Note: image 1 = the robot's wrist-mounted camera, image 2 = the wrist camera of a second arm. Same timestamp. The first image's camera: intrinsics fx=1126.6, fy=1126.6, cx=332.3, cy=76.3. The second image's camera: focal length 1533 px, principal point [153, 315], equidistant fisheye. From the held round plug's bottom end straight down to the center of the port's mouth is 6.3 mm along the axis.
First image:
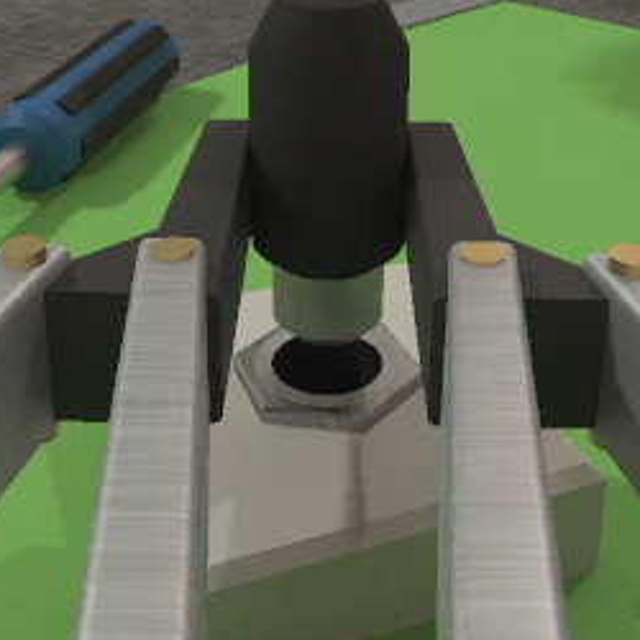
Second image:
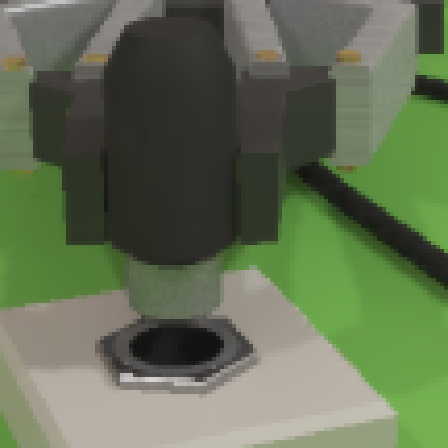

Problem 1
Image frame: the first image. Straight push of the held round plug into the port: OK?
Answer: Yes. It's lined up and straight, so slide it straight in.
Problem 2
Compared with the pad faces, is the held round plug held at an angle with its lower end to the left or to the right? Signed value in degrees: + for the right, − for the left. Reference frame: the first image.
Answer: 1
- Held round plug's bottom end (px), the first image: [327, 324]
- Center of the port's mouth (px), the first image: [327, 362]
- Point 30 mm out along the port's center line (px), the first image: [329, 173]
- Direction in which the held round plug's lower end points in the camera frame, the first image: [0.00, 0.94, 0.34]
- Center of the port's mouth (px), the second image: [176, 345]
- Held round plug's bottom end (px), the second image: [175, 311]
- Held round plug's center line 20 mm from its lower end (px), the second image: [172, 200]
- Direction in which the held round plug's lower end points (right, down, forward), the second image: [0.03, 0.90, 0.44]
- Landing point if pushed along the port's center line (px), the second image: [176, 345]
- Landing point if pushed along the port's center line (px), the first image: [327, 362]
